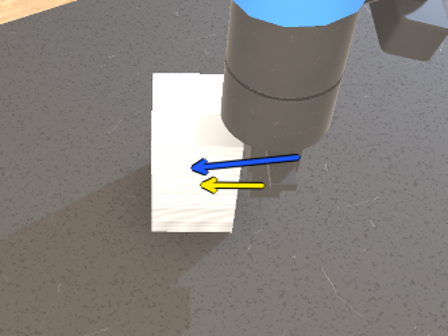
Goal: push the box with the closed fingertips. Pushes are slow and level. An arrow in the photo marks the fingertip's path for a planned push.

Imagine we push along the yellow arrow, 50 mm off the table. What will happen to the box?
It slides, and turns clockwise by about 25° (seen from above).
